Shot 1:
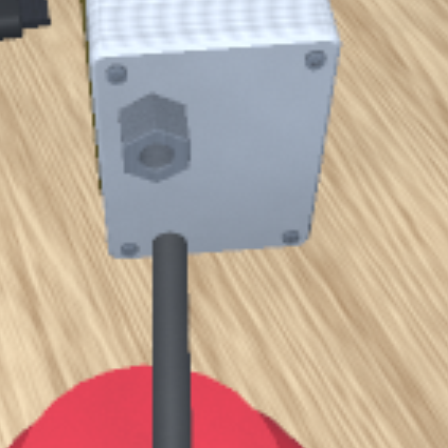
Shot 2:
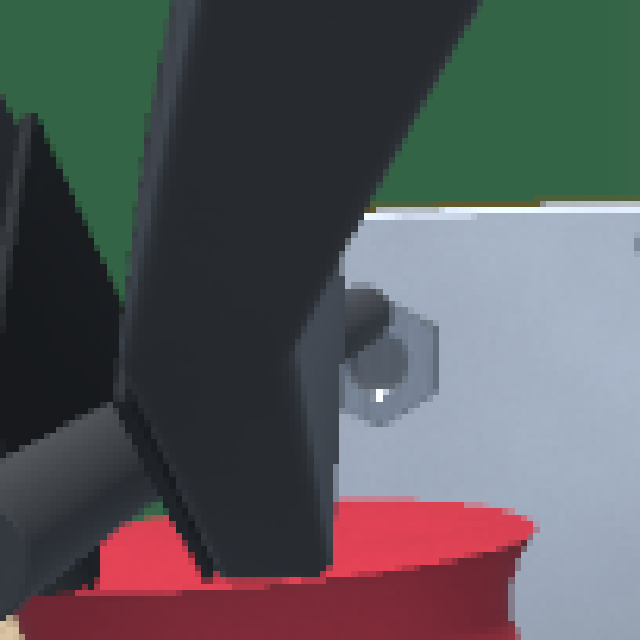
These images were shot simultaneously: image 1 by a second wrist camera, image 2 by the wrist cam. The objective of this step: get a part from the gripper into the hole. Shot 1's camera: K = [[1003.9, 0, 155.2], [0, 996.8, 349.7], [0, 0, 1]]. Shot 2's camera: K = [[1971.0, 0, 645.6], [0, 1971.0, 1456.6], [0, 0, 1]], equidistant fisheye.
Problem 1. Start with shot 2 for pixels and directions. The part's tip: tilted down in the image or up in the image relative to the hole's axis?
Up

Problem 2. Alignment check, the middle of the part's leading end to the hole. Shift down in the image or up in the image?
Down

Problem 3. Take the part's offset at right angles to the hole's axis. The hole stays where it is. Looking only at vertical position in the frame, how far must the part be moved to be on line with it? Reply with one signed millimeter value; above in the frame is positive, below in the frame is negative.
-8 mm

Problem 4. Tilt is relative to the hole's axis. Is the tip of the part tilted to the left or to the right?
The tip is tilted to the right.

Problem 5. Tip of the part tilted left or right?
Right
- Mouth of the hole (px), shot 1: (156, 157)
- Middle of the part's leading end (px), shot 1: (169, 243)
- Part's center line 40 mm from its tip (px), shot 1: (172, 425)
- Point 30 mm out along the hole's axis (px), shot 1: (168, 264)
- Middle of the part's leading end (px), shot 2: (362, 314)
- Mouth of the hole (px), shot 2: (378, 364)
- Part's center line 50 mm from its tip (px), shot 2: (284, 359)
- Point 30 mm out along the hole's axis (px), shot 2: (364, 382)
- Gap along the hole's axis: 31 mm
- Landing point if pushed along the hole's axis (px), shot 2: (376, 304)
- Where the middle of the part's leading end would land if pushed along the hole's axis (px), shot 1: (156, 131)

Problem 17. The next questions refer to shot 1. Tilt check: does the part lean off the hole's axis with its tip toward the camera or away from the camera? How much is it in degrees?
Toward, 2 deg
